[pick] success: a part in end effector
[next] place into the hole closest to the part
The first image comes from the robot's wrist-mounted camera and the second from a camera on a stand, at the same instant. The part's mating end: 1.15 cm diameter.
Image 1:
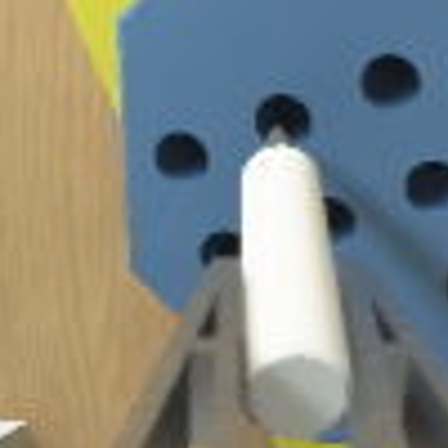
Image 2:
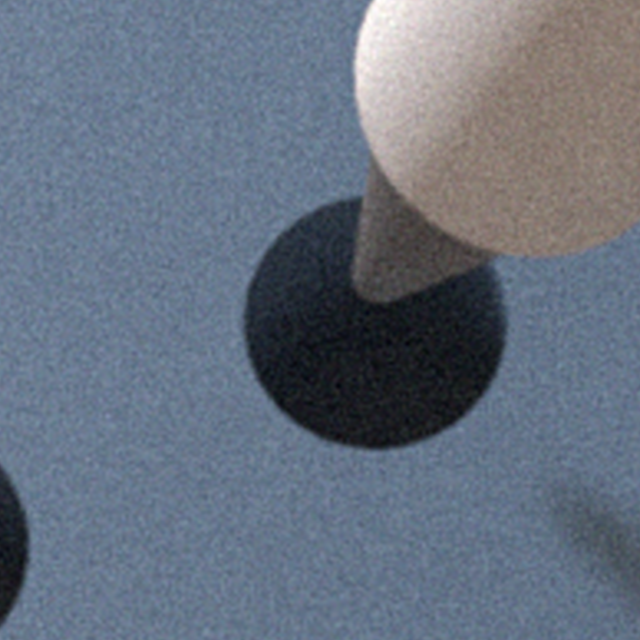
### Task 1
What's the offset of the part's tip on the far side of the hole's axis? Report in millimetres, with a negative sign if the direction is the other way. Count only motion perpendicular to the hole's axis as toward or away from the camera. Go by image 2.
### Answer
0.1

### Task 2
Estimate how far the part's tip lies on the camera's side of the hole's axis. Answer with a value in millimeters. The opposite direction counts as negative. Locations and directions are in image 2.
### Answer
-0.1

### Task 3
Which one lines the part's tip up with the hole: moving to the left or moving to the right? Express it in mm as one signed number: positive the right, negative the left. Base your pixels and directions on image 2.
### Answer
-0.2

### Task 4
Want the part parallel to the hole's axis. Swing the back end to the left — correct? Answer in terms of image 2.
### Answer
Yes
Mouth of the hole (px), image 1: (283, 122)
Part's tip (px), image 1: (277, 132)
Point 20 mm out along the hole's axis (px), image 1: (262, 153)
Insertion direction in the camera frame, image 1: [0.21, -0.20, 0.96]
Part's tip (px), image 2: (378, 277)
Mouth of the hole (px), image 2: (375, 322)
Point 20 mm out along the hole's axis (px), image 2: (369, 197)
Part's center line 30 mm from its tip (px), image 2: (537, 74)
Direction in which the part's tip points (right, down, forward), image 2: [-0.31, 0.24, 0.92]
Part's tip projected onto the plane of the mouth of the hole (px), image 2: (380, 319)
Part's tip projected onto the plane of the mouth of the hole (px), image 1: (284, 121)

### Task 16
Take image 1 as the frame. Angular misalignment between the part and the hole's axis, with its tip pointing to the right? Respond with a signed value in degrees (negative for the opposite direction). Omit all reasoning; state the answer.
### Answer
-13

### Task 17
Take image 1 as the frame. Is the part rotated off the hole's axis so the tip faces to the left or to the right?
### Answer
Left
